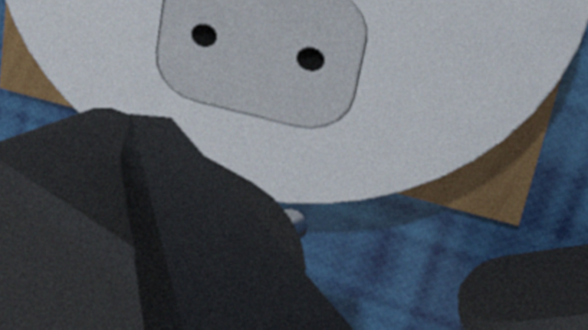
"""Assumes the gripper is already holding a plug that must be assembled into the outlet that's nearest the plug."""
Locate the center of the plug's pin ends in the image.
(235, 190)

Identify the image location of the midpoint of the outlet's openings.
(256, 46)

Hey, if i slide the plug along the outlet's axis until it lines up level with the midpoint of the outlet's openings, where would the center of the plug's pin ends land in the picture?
(272, 72)

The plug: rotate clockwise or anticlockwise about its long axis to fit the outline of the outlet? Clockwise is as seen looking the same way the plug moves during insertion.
anticlockwise

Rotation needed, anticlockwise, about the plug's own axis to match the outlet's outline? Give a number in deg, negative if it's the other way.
5

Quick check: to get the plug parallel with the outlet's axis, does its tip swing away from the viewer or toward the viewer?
toward

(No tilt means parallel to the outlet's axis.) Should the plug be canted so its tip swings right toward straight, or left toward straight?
Left

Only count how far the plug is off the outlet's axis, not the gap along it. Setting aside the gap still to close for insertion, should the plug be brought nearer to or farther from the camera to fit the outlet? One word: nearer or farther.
nearer

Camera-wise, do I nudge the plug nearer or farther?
nearer

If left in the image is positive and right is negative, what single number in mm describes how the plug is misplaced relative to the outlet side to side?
-4 mm

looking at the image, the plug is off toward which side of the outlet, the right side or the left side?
the right side
